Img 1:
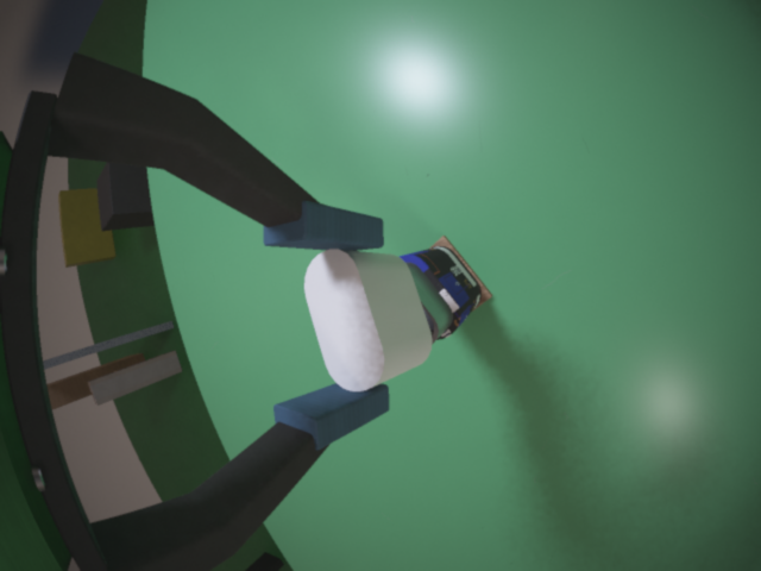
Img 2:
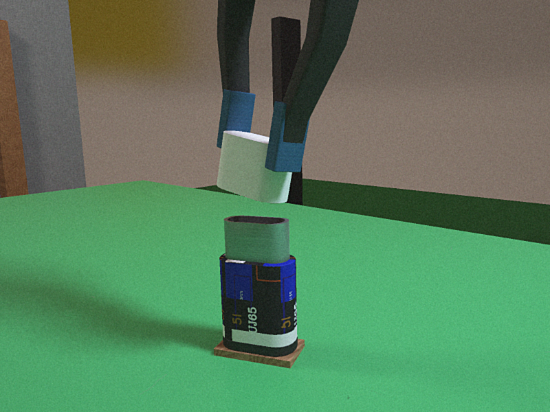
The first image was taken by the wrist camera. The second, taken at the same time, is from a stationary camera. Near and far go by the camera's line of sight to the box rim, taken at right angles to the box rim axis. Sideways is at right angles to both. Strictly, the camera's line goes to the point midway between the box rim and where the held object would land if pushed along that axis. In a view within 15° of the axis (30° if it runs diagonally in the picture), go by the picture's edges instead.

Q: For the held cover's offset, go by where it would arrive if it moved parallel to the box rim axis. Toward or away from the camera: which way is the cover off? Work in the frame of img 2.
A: Toward the camera
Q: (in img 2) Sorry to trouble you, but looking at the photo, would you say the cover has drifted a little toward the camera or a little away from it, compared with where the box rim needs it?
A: toward
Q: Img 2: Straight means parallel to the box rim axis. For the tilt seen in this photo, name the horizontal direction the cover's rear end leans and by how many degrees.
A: Right, 10.0°
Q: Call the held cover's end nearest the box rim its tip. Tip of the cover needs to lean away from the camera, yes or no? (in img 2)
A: No
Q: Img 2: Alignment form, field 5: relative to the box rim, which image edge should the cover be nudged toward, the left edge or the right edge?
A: Right edge
